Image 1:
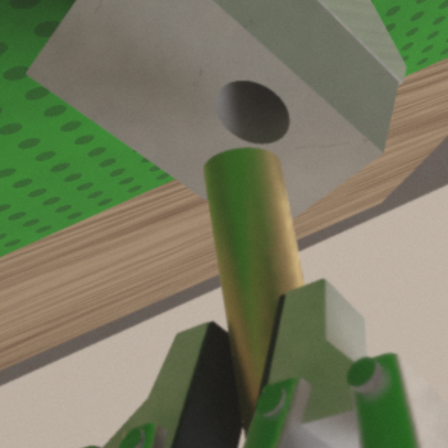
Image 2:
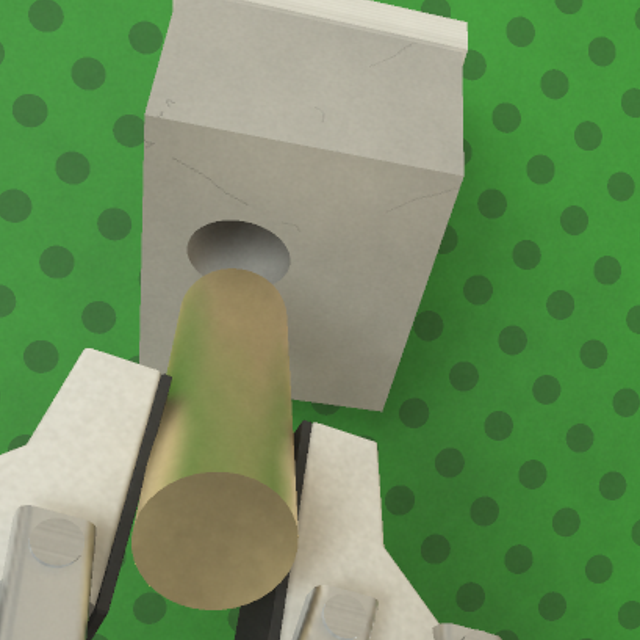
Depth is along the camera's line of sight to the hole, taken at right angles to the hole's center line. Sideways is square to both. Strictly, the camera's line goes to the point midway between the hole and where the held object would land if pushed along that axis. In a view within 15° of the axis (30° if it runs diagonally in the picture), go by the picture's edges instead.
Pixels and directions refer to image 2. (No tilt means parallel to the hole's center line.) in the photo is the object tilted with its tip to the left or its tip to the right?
left
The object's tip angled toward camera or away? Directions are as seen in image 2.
away
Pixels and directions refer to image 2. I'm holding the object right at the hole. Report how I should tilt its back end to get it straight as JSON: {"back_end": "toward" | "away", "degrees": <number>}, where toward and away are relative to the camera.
{"back_end": "away", "degrees": 30}
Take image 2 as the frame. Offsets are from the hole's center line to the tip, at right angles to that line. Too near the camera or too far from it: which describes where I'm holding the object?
Too near the camera.
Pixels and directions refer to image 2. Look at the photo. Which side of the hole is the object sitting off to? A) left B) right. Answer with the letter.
B
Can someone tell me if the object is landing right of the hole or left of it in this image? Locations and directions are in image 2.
It's landing right of it.
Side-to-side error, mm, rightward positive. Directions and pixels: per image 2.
0.7 mm
